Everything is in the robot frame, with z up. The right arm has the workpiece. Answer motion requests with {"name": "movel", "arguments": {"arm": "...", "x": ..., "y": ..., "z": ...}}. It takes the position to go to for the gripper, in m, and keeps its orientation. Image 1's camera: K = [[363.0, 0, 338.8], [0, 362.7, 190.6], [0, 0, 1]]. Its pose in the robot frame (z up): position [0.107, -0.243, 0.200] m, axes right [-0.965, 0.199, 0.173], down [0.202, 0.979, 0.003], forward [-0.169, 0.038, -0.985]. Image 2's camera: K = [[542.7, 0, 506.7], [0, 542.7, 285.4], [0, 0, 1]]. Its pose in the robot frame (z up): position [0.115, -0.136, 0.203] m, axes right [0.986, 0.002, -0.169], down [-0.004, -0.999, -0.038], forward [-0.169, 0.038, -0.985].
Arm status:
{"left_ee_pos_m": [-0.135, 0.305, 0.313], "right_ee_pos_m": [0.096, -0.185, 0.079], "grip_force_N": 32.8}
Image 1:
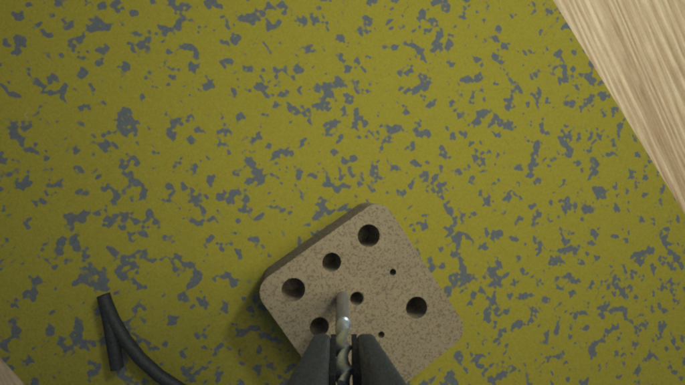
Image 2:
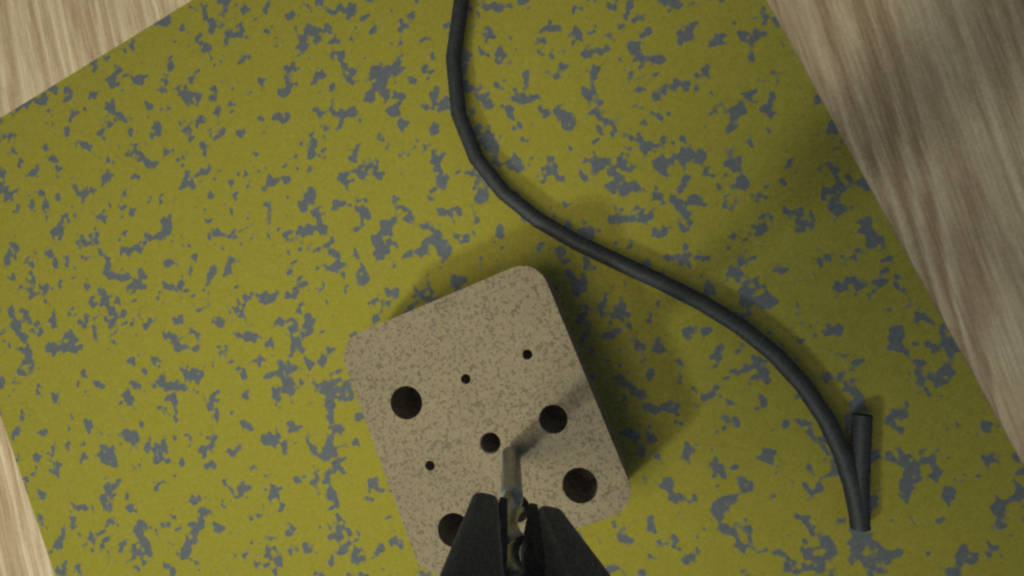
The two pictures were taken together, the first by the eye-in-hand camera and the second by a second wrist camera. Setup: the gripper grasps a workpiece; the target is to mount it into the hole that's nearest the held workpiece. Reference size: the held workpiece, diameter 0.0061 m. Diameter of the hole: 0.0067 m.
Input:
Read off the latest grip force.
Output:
32.8 N
